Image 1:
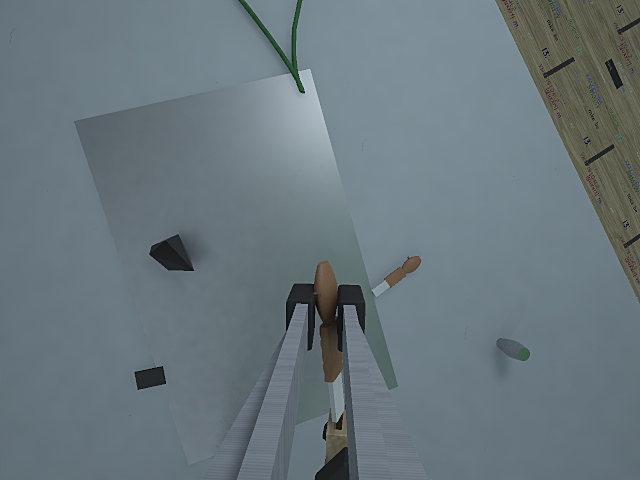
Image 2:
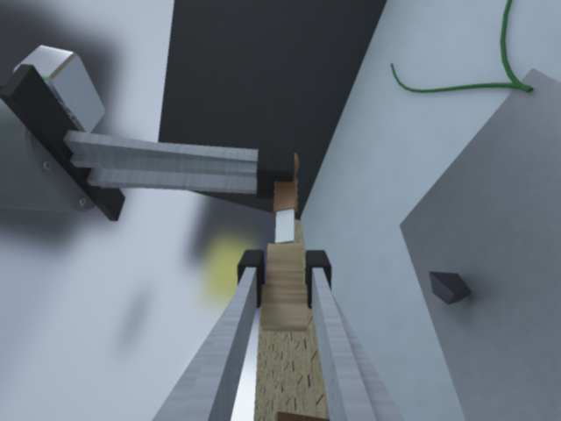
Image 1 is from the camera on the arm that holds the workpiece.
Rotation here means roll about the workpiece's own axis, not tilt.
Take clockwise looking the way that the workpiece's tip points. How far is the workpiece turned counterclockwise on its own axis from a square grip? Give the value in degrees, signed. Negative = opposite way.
-23

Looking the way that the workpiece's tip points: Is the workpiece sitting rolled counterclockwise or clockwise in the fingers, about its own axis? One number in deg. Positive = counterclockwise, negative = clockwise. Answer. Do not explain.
-23

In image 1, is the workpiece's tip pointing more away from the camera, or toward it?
Away

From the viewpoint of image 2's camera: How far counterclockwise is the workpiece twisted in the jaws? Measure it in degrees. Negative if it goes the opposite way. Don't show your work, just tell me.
23

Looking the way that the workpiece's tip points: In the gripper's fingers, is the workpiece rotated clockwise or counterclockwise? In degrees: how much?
23° clockwise
